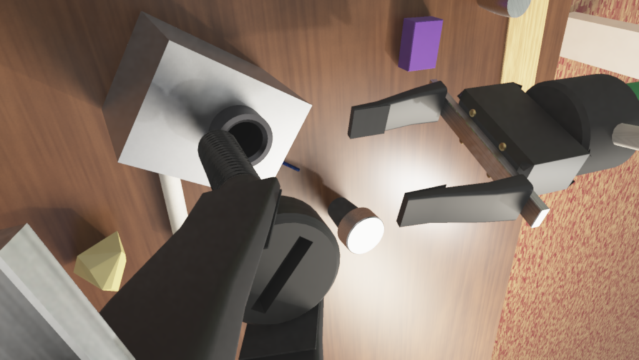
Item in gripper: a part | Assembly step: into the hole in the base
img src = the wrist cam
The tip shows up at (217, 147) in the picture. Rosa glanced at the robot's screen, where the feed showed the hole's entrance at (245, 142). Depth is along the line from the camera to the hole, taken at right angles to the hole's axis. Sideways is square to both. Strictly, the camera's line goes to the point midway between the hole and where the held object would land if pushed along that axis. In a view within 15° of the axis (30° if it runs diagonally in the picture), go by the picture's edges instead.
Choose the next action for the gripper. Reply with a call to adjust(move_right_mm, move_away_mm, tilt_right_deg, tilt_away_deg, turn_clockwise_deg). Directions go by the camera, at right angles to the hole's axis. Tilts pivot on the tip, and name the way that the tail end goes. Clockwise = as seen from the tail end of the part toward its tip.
adjust(12.4, 9.0, 3, 9, 0)
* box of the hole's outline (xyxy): [225, 123, 264, 160]
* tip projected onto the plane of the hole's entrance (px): (215, 145)
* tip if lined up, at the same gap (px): (247, 144)
